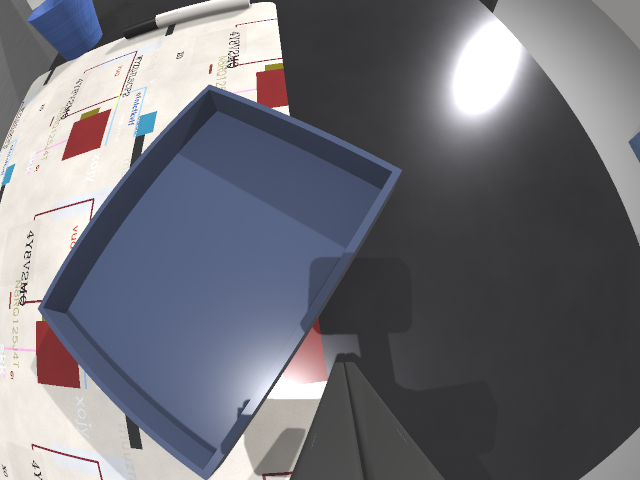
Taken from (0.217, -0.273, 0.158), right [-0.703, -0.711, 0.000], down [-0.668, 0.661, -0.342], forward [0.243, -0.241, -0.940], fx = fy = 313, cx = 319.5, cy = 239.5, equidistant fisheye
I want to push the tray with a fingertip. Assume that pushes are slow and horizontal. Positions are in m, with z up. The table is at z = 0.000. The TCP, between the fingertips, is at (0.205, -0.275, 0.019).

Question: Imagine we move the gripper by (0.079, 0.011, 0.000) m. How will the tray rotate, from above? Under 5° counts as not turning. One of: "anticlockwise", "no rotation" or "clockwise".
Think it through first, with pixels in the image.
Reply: The push goes from (343, 366) to (209, 259).
In the image, it goes mostly left.
The center of mass is at (203, 255). Projected to the push's height, it's at (195, 247).
The push's line passes through the center of mass.
Pushing left, through the center of mass, slides it with almost no turn.
Answer: no rotation
